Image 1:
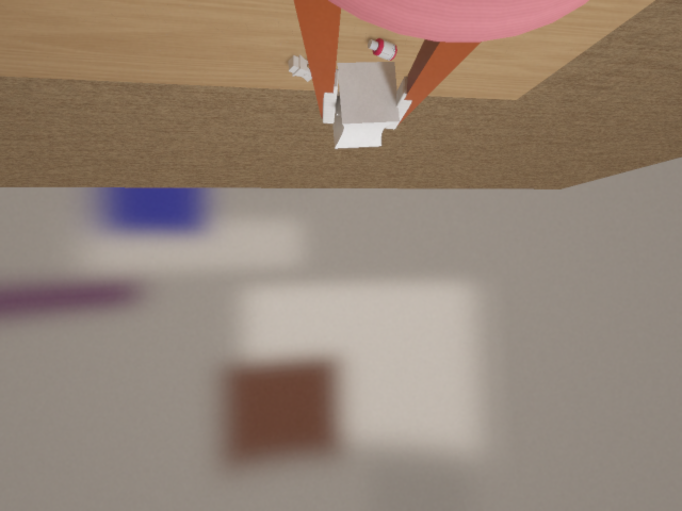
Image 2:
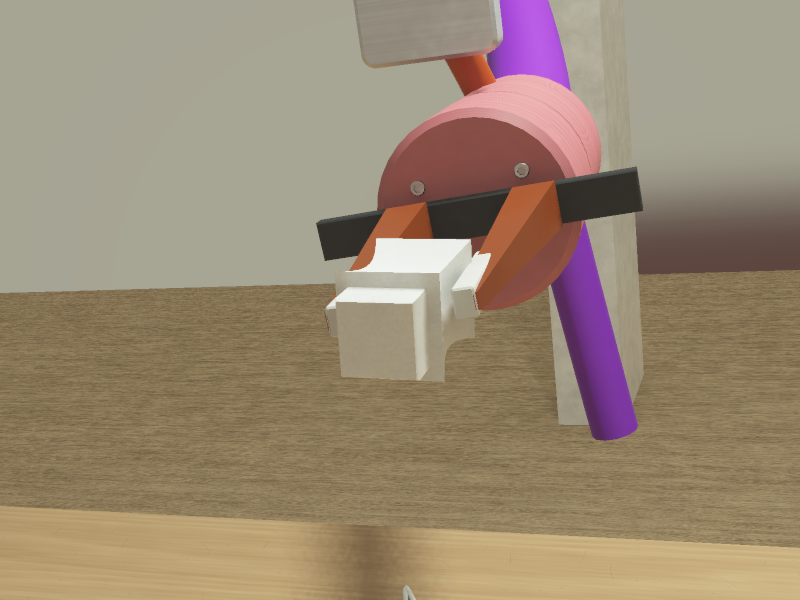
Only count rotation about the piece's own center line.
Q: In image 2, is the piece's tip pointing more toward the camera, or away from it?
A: Toward
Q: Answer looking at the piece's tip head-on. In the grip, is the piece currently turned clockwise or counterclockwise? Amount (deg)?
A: Clockwise, 9°
